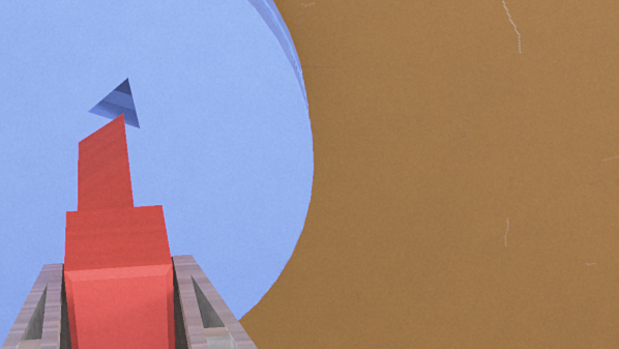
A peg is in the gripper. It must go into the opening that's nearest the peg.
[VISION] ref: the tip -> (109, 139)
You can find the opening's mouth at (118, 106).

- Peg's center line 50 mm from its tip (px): (117, 266)
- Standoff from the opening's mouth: 21.7 mm
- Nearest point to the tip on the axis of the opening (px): (106, 153)
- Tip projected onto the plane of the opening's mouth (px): (121, 93)

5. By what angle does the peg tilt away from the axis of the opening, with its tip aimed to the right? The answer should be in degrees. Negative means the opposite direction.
-7

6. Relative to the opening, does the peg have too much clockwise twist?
Yes.

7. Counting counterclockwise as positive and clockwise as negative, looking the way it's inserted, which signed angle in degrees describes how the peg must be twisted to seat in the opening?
10°

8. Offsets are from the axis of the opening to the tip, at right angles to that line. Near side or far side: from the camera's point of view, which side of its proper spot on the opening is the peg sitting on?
Near side

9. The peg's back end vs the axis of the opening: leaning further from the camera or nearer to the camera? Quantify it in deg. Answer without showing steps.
Nearer, 7°
